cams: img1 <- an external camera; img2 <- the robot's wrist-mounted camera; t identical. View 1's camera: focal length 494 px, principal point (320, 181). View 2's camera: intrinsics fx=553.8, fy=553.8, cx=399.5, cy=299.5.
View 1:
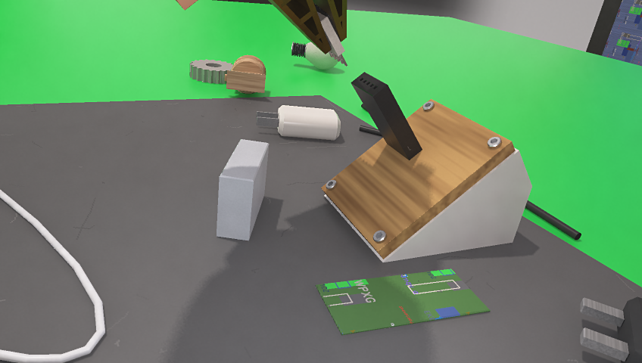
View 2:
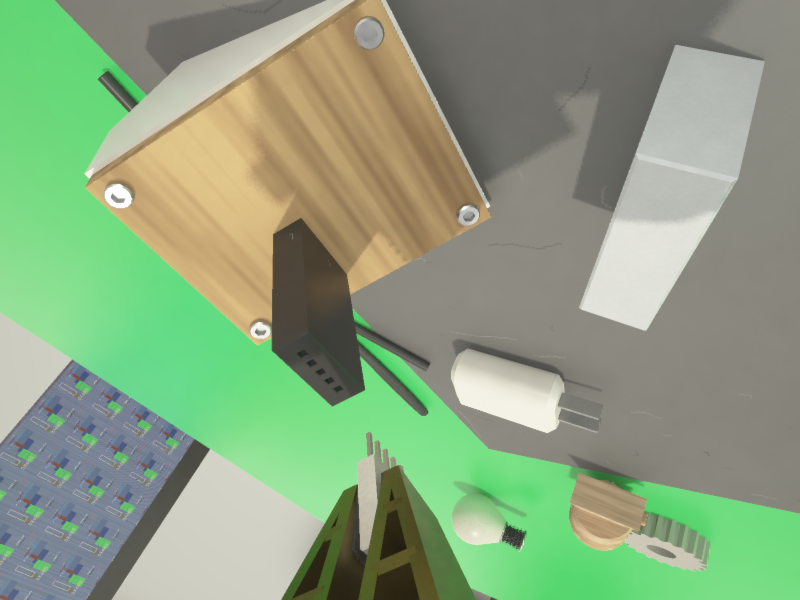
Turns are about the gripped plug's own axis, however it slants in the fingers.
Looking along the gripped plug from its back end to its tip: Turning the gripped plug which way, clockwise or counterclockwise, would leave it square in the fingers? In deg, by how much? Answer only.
3° clockwise
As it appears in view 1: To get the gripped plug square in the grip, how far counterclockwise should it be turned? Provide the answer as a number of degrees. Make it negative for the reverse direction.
-3
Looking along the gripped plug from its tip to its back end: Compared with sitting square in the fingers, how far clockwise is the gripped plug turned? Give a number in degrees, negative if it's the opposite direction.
3
